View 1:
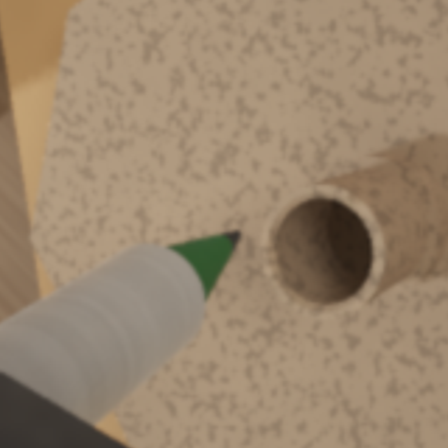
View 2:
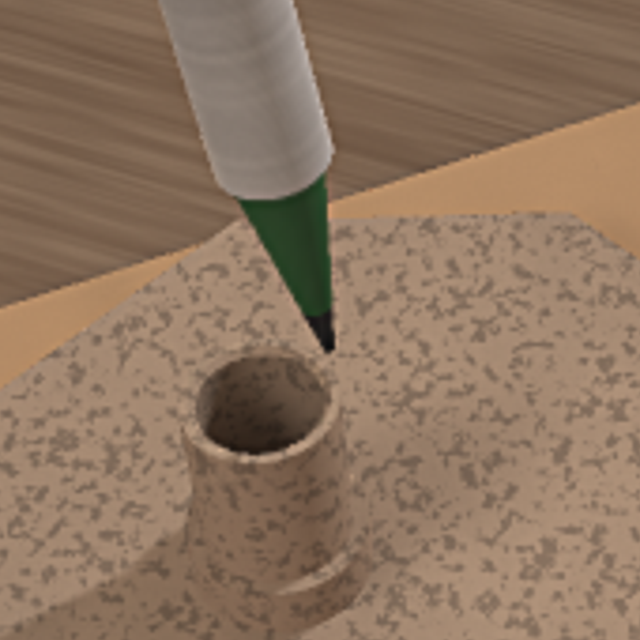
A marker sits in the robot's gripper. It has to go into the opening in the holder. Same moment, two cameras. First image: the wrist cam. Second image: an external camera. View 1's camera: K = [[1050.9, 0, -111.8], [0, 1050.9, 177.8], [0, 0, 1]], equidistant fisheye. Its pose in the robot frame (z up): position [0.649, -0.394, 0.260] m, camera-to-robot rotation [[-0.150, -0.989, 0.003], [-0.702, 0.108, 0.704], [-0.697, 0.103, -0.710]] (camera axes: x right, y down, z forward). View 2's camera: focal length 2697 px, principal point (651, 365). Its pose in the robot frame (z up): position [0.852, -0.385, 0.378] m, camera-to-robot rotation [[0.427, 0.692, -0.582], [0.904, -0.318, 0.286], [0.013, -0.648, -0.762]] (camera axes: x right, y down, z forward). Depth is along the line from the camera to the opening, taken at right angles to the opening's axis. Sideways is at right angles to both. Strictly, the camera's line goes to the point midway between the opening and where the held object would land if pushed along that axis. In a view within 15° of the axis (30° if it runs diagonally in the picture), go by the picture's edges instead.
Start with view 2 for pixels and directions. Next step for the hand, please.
Swing the marker's back end 7° right and 5° towards the camera, pivoting on its leading end. Move the marker 9.7 mm left and 2.9 mm away from the camera. Then slide it straight in.
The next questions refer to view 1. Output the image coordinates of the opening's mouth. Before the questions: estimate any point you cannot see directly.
(321, 252)
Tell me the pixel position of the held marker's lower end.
(237, 234)
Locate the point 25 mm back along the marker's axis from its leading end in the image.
(174, 282)
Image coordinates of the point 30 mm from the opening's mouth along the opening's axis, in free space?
(240, 289)
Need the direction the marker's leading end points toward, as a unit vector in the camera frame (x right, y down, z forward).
[0.61, -0.20, 0.77]
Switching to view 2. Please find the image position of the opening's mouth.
(259, 399)
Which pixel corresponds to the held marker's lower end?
(329, 349)
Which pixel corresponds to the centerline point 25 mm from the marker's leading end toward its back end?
(286, 205)
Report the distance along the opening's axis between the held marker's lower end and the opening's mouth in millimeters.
11.5 mm
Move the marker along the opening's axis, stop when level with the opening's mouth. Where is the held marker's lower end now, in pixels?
(336, 406)
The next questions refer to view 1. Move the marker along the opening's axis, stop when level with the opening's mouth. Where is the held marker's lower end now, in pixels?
(267, 223)
